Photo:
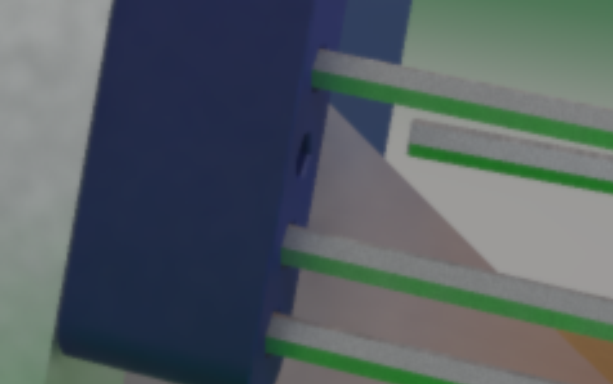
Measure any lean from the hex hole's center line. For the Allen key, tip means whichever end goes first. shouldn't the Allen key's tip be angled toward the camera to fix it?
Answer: no
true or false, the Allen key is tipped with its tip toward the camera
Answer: true
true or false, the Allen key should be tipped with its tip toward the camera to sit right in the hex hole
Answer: false
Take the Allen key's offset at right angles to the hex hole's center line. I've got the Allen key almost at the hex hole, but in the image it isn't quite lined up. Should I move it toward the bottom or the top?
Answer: bottom
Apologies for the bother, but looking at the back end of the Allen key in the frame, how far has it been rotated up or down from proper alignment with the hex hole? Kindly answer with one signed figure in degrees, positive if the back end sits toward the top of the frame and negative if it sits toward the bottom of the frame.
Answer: +1.6°
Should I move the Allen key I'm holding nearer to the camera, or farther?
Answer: I should move it nearer.
